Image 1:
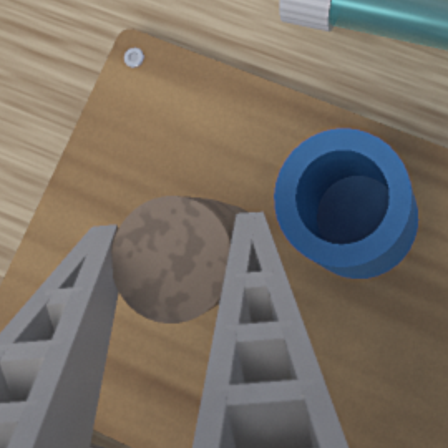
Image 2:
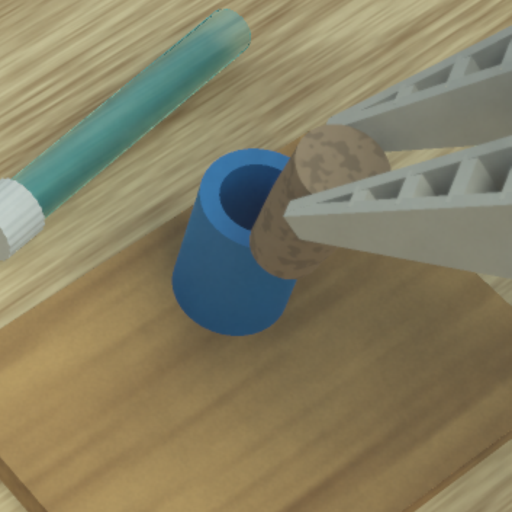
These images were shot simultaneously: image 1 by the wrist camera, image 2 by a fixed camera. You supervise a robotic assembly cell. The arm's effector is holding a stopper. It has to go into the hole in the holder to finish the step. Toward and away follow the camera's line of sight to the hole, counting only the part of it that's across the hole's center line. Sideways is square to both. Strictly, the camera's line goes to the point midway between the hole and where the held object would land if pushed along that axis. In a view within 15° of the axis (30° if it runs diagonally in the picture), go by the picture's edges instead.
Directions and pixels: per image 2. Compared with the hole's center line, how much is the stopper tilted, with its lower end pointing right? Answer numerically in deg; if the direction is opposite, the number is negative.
-8.1
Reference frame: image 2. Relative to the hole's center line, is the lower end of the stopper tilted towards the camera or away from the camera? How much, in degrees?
Away, 3.1°
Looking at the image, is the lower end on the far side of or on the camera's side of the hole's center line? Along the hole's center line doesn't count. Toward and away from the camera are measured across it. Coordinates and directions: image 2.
Camera's side
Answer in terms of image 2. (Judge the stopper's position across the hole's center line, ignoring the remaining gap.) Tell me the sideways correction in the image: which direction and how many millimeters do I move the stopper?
Left, 7 mm
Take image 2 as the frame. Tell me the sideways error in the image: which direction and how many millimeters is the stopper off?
Right, 7 mm
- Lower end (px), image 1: (224, 246)
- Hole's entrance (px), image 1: (342, 196)
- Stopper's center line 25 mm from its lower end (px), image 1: (176, 257)
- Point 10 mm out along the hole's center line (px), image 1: (335, 187)
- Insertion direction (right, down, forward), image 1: [0.12, 0.28, 0.95]
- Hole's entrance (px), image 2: (261, 198)
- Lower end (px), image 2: (285, 246)
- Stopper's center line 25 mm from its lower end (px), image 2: (338, 174)
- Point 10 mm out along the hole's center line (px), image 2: (273, 166)
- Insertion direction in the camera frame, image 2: [-0.01, 0.55, 0.84]
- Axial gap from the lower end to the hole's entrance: 13 mm
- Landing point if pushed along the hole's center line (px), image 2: (269, 286)
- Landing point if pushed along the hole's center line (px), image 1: (241, 253)
